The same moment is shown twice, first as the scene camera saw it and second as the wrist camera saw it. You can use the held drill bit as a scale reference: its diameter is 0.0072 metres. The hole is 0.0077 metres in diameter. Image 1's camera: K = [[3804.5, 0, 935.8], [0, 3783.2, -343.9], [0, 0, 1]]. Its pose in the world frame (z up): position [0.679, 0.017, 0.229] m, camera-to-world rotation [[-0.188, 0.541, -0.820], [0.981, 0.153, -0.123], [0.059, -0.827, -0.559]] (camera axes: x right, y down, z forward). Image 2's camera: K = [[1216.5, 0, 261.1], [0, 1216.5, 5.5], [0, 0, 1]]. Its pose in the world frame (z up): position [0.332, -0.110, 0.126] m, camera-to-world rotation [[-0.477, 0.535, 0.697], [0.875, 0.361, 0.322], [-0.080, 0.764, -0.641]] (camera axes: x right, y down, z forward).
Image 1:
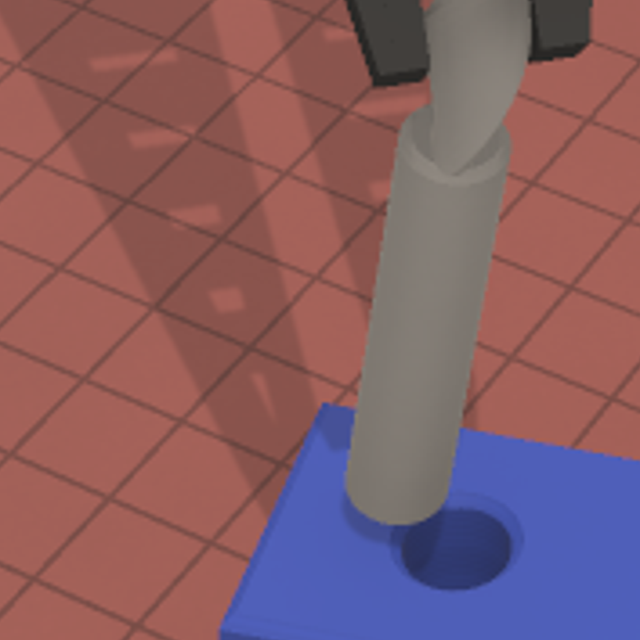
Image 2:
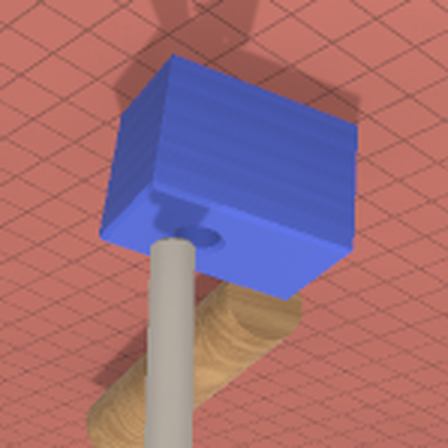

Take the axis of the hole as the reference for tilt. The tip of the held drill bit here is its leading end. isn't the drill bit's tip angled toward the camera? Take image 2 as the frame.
yes
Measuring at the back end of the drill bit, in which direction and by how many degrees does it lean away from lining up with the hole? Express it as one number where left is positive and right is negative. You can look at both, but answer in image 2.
-6°
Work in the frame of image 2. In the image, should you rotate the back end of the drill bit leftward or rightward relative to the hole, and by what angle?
Leftward, 6°
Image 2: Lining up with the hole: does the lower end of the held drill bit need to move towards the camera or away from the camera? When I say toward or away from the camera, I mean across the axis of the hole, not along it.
away
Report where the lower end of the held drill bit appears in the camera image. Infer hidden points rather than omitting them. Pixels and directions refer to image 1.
[396, 488]
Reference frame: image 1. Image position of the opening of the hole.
[456, 540]
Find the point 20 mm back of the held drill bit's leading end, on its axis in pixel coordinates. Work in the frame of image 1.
[427, 307]
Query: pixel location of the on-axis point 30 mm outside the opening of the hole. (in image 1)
[451, 224]
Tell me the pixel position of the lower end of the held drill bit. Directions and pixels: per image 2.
[172, 243]
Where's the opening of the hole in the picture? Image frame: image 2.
[197, 240]
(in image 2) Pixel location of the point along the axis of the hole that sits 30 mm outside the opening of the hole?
[174, 416]
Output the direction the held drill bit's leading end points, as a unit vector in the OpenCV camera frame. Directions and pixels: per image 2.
[-0.02, -0.85, 0.53]
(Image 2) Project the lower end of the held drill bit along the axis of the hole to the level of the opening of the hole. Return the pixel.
[174, 228]
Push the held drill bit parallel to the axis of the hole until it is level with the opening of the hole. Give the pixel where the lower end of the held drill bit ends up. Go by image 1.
[396, 516]
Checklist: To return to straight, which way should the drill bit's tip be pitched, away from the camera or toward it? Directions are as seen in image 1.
The tip should be pitched 7° toward the camera.
